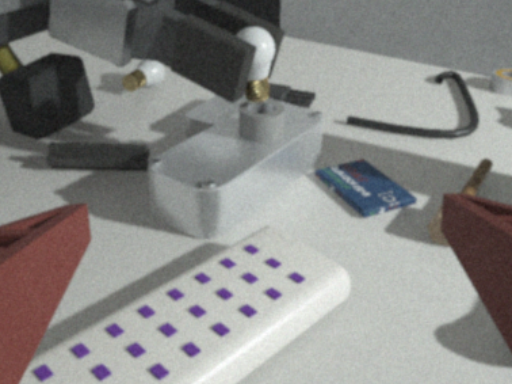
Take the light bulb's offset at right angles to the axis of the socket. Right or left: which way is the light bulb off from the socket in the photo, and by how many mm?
Left, 2.3 mm

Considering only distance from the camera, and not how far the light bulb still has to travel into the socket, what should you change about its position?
Move it closer to the camera

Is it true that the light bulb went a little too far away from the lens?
Yes

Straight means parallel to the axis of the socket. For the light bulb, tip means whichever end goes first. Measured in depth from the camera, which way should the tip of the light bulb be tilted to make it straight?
Toward the camera

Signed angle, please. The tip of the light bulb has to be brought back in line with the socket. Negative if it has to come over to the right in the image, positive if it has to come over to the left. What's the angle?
5°

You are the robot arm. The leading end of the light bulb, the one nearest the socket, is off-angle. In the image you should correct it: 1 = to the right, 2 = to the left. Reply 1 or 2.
2
